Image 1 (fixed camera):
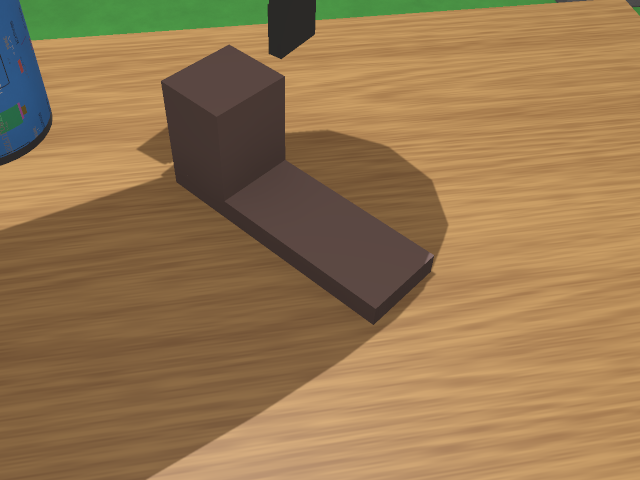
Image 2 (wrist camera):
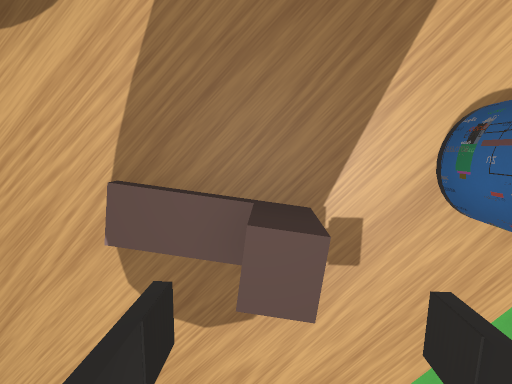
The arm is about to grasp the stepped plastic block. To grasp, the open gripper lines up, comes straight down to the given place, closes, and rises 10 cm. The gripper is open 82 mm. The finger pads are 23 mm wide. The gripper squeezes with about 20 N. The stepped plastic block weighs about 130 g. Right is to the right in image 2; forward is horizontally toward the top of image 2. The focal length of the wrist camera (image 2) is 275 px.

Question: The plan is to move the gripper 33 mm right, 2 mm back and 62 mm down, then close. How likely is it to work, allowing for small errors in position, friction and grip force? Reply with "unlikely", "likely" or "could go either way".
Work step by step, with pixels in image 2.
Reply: Open fingertips: (270, 251) and (424, 256)
Their height above the table: 36 mm
Way in: a finger hits the stepped plastic block at (270, 295).
Answer: unlikely
